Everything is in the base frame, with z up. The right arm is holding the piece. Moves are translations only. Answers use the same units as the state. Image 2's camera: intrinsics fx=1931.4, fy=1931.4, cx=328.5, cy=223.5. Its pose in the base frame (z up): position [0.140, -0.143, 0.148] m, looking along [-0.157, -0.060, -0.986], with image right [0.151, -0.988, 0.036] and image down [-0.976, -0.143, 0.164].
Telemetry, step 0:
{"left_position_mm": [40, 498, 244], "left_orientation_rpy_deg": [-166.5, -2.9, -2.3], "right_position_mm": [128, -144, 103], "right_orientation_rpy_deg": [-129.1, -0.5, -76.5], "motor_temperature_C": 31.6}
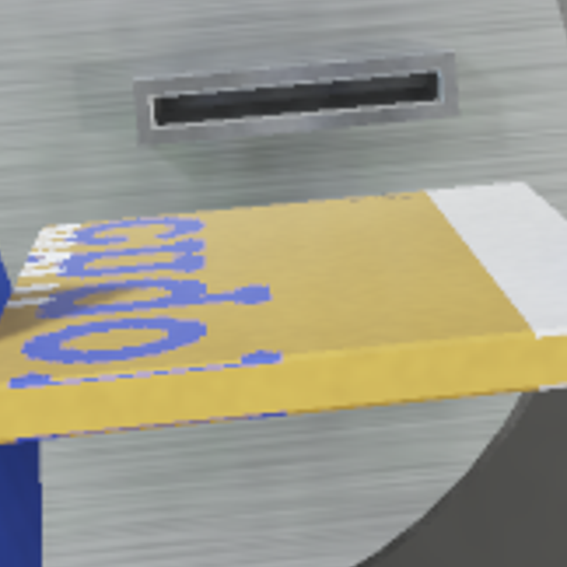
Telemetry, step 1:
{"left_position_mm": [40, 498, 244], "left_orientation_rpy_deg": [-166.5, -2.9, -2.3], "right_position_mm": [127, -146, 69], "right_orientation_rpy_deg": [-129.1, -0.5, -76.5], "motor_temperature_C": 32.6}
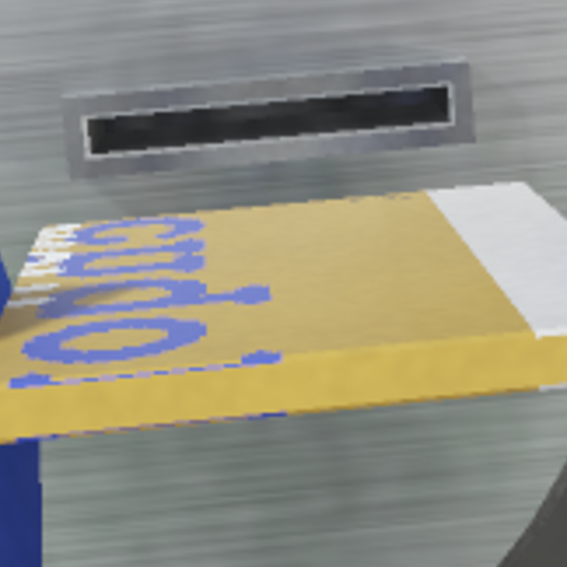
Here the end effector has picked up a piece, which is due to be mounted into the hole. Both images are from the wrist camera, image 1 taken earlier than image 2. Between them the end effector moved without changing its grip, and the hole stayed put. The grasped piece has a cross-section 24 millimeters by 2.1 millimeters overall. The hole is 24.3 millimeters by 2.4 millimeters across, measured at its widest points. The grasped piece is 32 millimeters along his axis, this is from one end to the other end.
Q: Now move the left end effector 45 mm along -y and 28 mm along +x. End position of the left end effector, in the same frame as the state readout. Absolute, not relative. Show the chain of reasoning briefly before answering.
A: Now at [40, 498, 244]
Move by [28, -45, 0]
x: 40 + 28 = 68
y: 498 - 45 = 453
z: 244 + 0 = 244
Final answer: [68, 453, 244]
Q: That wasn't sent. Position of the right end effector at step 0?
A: [128, -144, 103]
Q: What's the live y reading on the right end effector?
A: -146
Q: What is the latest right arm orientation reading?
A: [-129.1, -0.5, -76.5]
